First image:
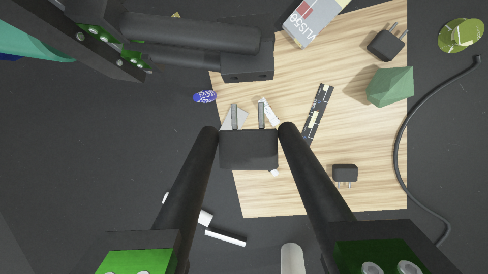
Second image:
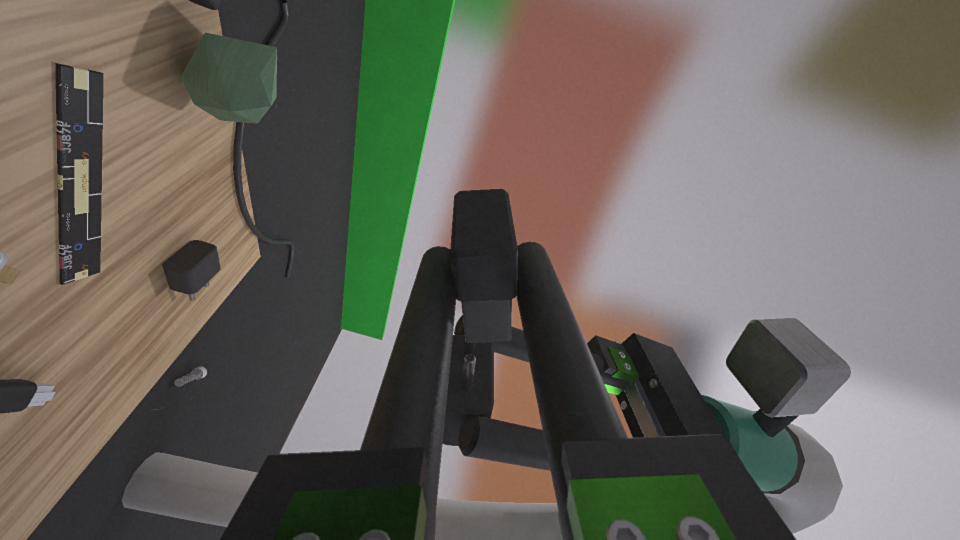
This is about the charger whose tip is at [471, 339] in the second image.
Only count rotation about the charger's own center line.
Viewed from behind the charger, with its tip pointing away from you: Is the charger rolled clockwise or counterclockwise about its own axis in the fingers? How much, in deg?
Counterclockwise, 6 degrees
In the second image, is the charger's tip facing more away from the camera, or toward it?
Toward
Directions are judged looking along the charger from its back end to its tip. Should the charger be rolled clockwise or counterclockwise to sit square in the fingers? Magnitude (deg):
Clockwise, 6 degrees
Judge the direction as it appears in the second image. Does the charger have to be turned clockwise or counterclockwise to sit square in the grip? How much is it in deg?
Counterclockwise, 6 degrees
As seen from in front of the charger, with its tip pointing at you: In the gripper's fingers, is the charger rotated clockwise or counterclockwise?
Clockwise
